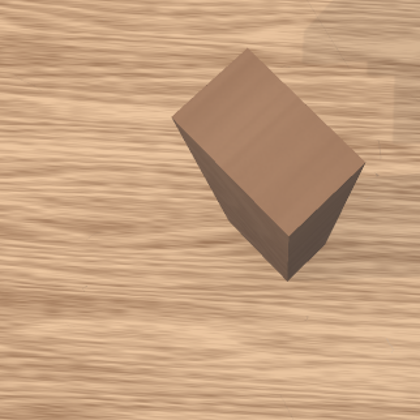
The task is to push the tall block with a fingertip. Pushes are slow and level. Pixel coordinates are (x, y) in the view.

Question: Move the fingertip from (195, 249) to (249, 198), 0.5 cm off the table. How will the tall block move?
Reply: It slides, and turns clockwise by about 30° (seen from above).
